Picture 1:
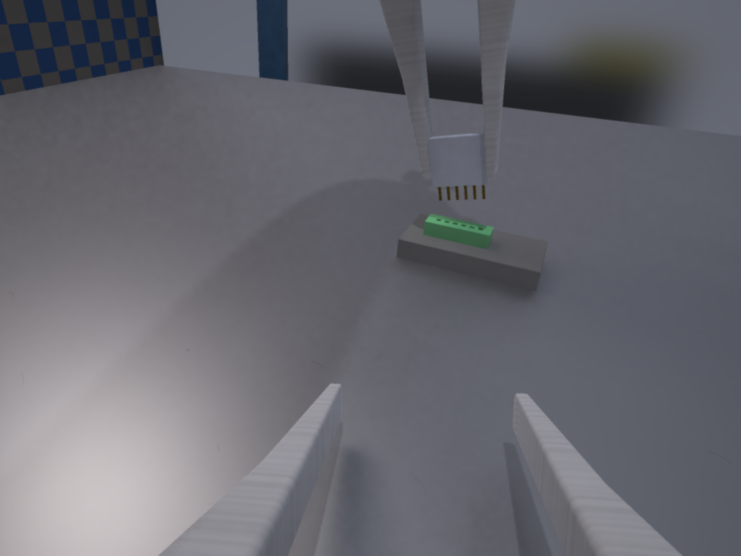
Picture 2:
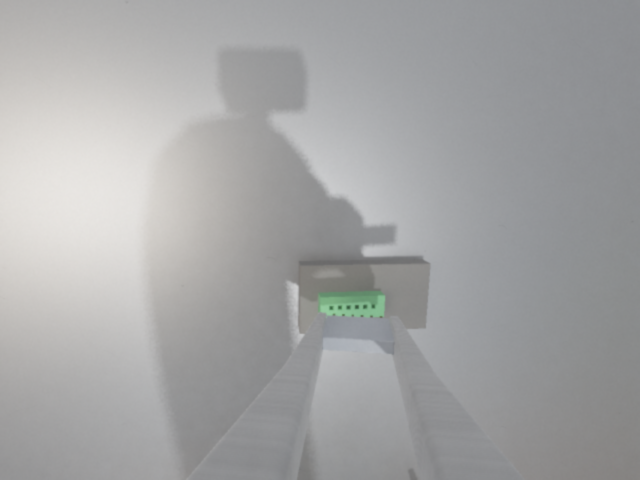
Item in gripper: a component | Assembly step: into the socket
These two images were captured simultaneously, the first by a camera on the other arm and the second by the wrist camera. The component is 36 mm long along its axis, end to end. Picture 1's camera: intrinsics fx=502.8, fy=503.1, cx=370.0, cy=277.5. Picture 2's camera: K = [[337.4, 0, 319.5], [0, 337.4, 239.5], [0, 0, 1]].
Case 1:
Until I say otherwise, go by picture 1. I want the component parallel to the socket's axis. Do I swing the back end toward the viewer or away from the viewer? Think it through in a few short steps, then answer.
If it were straight, the component would be seen about 70° from end-on
It's seen about 74° from end-on
Its back end leans 74 - 70 = 4° away from the viewer, so its leading end points toward the viewer
=> Toward

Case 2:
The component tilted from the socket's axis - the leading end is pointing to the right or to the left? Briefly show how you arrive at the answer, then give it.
Leading end at (462, 199)
30 mm back along its center line: (458, 147)
If it were straight, that would be at (470, 148)
The difference has a component of 12.6 px to the left
At about 1.83 px/mm, that's 12.6 / 1.83 = 6.9 mm
Its back end leans asin(6.9 / 30) = 13° that way, so its leading end points to the right
=> Right

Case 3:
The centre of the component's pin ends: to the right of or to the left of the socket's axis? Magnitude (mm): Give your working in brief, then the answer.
Leading end at (462, 199), socket at (459, 224)
Gap along the axis ≈ 15.1 mm
Pushed straight in, it lands at (457, 223)
Its miss has a component of 1.6 px to the left
Scale that way ≈ 1.7 px/mm
Offset = 1.6 / 1.7 = 0.9 mm
=> 0.9 mm left

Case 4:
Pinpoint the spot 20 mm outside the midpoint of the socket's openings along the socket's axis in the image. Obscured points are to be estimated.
(465, 192)

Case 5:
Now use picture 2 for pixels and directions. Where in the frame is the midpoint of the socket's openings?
(352, 307)

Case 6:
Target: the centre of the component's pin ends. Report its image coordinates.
(357, 316)

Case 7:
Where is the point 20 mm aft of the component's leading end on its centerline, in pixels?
(357, 330)

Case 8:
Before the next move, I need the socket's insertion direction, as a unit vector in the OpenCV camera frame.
[-0.14, -0.17, 0.98]

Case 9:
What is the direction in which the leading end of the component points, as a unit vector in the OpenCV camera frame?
[0.10, -0.14, 0.99]

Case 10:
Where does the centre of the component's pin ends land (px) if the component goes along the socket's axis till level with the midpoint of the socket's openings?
(351, 306)

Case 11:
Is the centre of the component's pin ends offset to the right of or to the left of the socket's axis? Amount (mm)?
1.1 mm left
